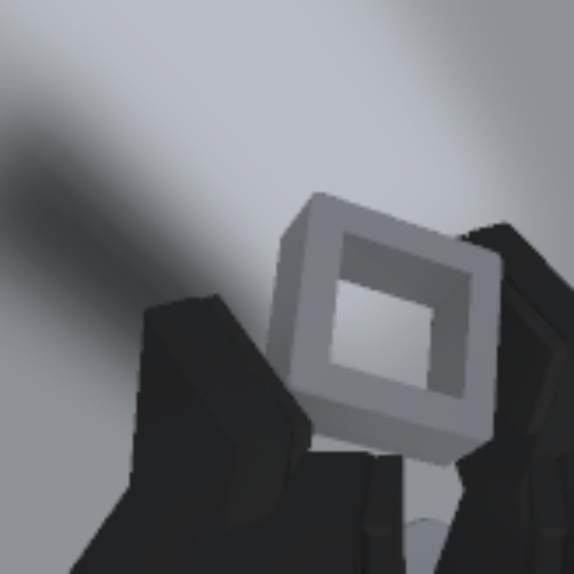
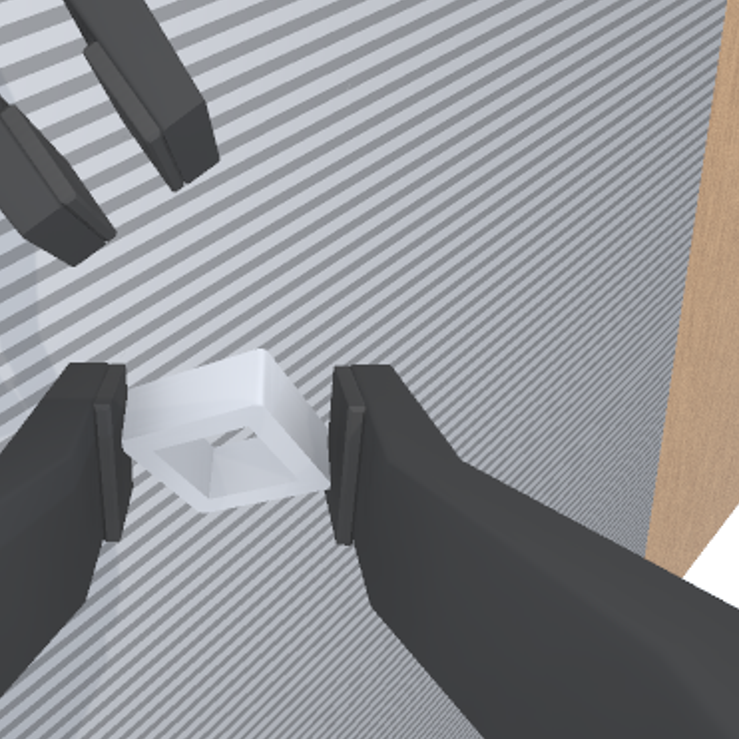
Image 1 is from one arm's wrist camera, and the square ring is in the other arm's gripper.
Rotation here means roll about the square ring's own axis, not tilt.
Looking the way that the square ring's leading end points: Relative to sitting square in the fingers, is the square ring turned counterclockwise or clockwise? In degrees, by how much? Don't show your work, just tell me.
Counterclockwise, 30 deg
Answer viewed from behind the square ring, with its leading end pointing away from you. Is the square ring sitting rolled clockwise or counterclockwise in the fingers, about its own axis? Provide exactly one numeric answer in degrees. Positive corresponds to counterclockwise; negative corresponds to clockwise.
30
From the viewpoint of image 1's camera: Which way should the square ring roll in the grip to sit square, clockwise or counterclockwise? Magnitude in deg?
Counterclockwise, 30 deg
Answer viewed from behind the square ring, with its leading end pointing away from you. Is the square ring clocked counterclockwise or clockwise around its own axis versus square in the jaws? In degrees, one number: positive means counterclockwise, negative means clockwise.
30
